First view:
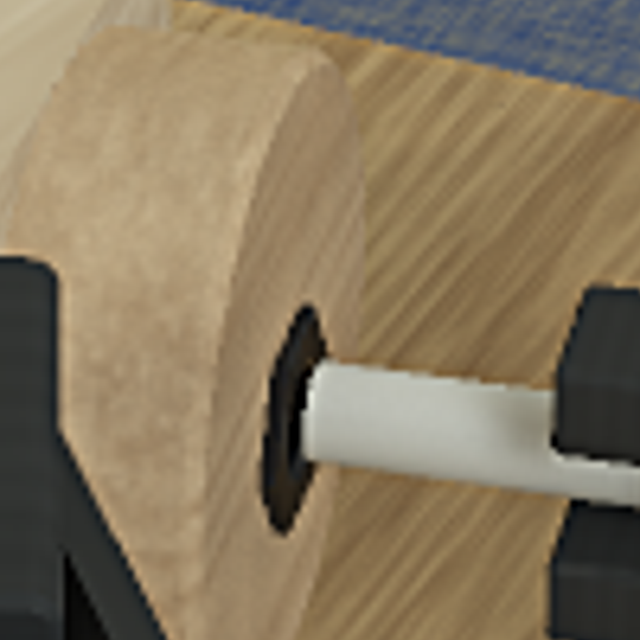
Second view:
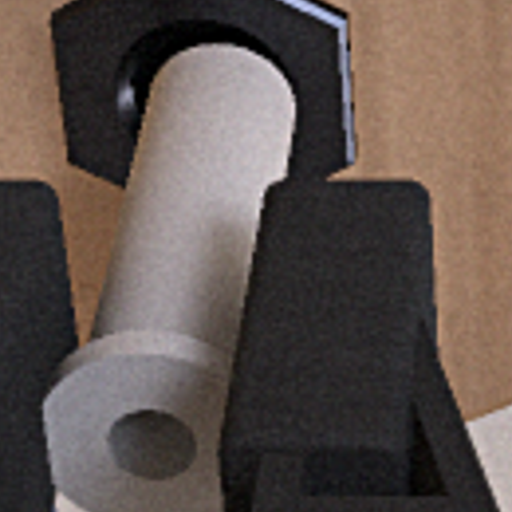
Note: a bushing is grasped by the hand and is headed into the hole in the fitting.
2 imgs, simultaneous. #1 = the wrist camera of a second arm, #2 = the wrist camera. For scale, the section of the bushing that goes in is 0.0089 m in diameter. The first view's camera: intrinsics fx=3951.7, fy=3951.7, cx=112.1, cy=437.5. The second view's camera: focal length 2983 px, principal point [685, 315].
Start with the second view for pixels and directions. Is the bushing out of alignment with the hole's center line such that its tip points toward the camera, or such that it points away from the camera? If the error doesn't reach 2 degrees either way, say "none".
none

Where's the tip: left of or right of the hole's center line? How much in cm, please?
0.12 cm right

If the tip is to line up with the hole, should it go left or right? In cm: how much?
0.12 cm left
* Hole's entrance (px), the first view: [303, 421]
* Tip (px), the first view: [315, 411]
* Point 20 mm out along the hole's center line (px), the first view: [527, 452]
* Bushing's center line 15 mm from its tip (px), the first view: [484, 434]
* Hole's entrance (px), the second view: [204, 96]
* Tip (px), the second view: [222, 106]
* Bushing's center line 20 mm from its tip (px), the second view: [182, 296]
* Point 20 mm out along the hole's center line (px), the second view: [162, 285]
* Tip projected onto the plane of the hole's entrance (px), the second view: [224, 97]
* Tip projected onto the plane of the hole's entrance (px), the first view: [303, 409]
